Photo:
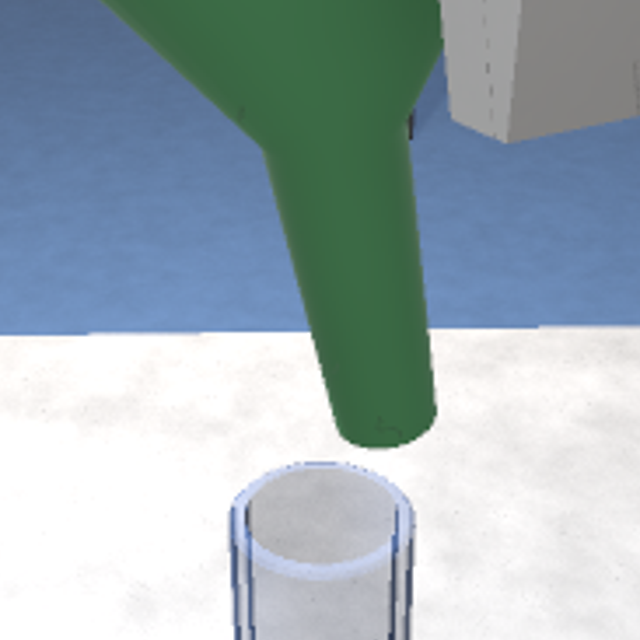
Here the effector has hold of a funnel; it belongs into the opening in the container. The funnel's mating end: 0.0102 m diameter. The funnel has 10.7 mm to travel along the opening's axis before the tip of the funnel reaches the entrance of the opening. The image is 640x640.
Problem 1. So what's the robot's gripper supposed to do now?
Swing the funnel's rear end 10° right and 6° away from the camera, pivoting on its leading end. Move the funnel 5 mm left and 1 mm away from the camera. Then guide it straight in.
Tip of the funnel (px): (385, 415)
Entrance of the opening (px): (321, 513)
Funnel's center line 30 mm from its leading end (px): (320, 60)
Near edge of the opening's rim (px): (319, 564)
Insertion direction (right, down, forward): [0.01, 0.90, 0.44]
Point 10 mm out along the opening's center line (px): (321, 413)
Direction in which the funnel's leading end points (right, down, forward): [0.18, 0.84, 0.51]
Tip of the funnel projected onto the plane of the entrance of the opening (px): (382, 523)
